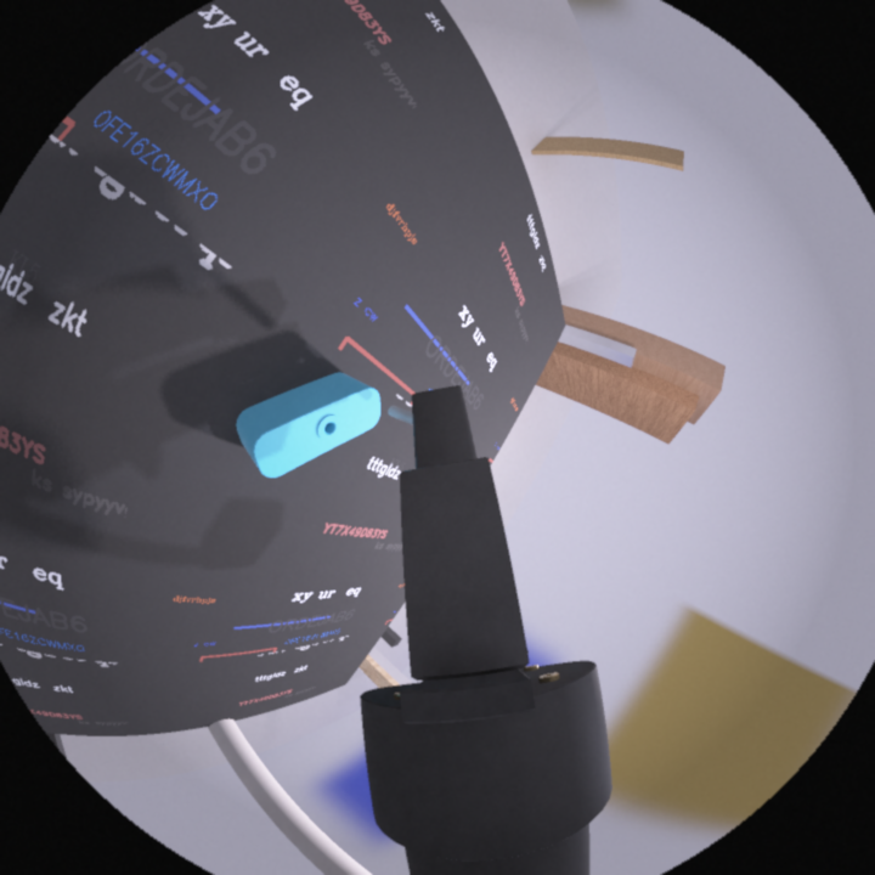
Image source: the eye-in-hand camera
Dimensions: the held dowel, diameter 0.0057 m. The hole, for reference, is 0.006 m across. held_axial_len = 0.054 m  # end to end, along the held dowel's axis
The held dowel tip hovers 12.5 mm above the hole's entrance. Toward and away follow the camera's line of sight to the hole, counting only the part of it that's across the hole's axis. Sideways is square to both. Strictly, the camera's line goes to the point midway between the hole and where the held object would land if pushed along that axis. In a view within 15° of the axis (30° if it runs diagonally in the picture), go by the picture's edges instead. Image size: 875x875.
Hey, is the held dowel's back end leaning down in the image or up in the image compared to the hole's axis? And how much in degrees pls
Up, 3°
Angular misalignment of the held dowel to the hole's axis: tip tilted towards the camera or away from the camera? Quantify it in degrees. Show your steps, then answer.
Tip at [392, 410]
10 mm back along its center line: [403, 415]
If it were straight, that would be at [406, 418]
The difference has a component of 3.1 px towards the camera
At about 1.3 px/mm, that's 3.1 / 1.3 = 2.4 mm
Its back end leans asin(2.4 / 10) = 14° that way, so its tip points away from the camera
=> Away, 14°
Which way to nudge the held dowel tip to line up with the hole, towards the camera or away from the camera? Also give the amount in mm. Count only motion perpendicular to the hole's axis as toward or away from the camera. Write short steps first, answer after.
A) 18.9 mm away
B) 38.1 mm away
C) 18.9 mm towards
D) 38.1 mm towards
Tip at [392, 410], hole at [330, 428]
Gap along the axis ≈ 12.5 mm
Pushed straight in, it lands at [378, 402]
Its miss has a component of 26.8 px away from the camera
Scale that way ≈ 1.42 px/mm
Offset = 26.8 / 1.42 = 18.9 mm
=> C
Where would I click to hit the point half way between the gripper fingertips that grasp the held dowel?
[442, 419]
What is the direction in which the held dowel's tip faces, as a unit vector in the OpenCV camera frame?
[-0.64, -0.28, 0.71]
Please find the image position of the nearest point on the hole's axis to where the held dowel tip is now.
[343, 438]
